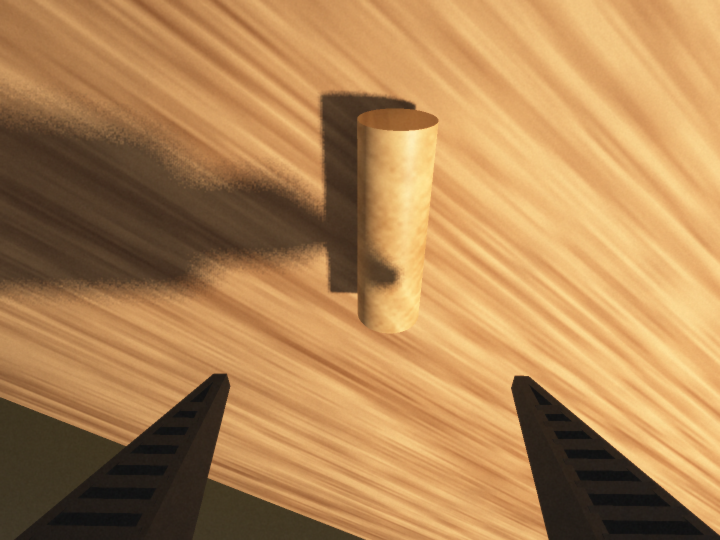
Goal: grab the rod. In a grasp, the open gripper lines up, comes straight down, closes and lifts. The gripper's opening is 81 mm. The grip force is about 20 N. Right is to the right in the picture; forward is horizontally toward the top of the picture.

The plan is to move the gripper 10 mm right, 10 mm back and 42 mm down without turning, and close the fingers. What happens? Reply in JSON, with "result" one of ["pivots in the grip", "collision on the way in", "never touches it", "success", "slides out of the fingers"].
{"result": "never touches it"}

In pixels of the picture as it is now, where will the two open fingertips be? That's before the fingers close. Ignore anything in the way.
[289, 312] and [503, 313]
